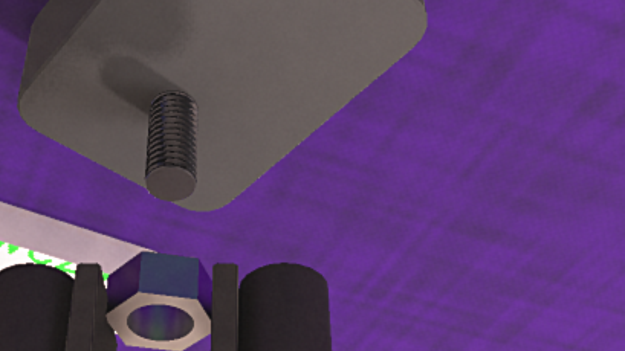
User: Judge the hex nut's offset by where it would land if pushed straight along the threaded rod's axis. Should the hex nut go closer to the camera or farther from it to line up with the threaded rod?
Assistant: Farther
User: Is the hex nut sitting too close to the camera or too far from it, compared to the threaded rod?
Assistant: Too close
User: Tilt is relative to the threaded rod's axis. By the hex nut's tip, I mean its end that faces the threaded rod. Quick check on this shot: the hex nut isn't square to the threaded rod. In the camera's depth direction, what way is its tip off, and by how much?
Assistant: Toward the camera, 3°
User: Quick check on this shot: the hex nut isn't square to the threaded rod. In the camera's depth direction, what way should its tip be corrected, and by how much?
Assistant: Away from the camera, 3°
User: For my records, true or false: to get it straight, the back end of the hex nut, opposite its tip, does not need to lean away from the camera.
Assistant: True
